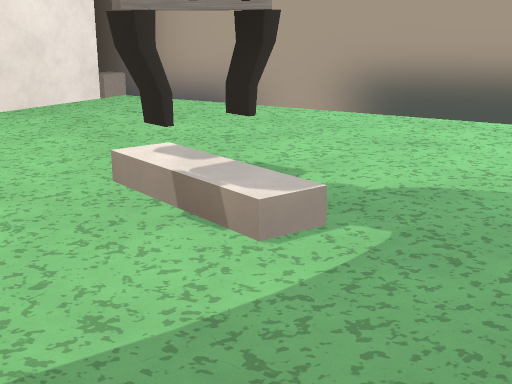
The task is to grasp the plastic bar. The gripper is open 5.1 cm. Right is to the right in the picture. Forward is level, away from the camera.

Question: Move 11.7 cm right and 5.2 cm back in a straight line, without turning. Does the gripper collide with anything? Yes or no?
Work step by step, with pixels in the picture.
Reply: Path of the gripper's tip: (201, 118) to (431, 132)
Height above the table: 4.8 cm to 4.8 cm
Nothing is in the way.
Answer: No
